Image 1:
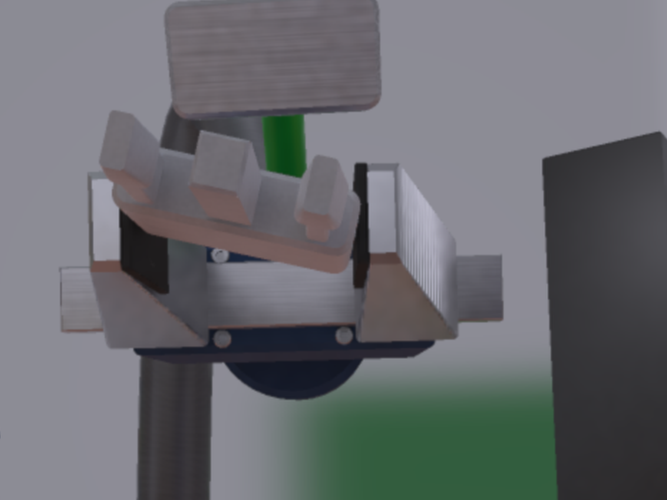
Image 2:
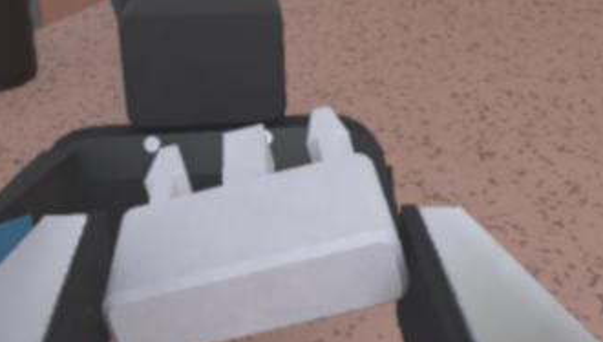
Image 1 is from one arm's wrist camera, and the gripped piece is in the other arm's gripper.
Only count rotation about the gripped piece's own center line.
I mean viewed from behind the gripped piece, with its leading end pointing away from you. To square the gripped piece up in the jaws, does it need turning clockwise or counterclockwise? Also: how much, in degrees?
Clockwise, 14°

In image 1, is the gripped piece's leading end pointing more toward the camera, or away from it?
Toward

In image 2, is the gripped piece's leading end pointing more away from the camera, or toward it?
Away

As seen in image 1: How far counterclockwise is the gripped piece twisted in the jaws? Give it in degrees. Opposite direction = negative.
-14
